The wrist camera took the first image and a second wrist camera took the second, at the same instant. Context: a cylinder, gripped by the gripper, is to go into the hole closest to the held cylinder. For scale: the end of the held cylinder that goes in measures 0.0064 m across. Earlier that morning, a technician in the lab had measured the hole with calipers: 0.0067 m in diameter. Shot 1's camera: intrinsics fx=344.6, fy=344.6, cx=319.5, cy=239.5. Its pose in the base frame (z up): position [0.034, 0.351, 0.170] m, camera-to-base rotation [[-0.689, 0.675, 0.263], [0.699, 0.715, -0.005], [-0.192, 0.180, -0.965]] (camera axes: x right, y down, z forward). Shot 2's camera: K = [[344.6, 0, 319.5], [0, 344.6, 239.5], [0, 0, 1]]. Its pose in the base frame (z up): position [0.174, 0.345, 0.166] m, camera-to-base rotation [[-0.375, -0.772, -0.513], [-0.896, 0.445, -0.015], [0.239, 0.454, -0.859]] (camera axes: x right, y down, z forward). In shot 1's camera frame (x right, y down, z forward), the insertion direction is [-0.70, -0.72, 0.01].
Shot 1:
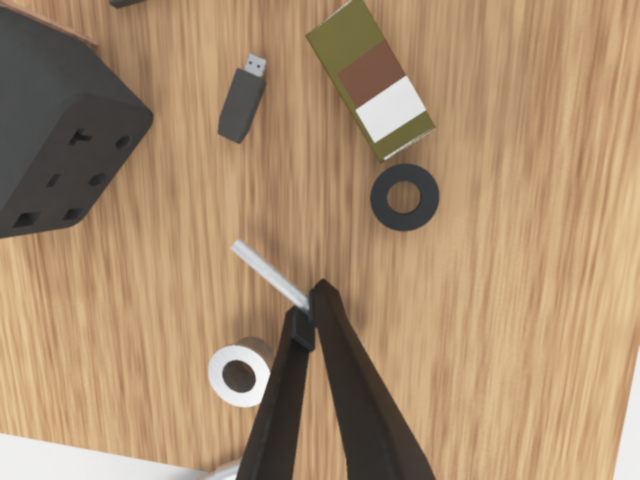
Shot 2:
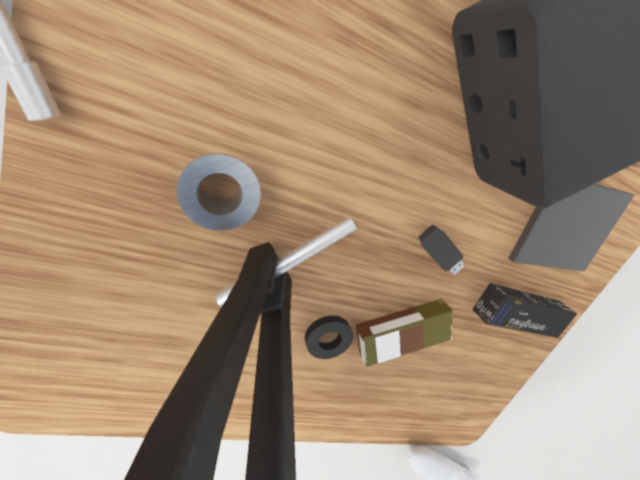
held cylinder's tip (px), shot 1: (235, 243)
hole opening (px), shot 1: (123, 143)
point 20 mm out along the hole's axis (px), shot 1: (157, 177)
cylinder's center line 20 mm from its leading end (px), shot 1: (271, 274)
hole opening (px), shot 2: (482, 152)
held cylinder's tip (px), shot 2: (352, 222)
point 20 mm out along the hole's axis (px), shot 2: (441, 172)
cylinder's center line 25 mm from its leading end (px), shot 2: (303, 252)
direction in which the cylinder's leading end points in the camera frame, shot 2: [0.86, -0.51, -0.03]
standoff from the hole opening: 63.0 mm
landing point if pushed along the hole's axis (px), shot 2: (481, 159)
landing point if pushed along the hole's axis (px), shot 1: (131, 136)
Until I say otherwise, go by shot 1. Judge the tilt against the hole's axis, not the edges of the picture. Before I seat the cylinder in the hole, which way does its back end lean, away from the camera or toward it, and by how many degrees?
Toward the camera, by 2.4 degrees.
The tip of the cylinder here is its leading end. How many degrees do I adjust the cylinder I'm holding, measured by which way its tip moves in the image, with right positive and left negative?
4.7°
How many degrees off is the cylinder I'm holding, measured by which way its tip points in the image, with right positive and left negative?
-4.7°
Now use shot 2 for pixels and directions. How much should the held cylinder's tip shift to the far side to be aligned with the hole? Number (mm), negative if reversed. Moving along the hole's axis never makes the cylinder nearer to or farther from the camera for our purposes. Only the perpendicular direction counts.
-3.4
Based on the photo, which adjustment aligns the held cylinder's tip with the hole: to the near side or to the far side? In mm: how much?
3.4 mm to the near side
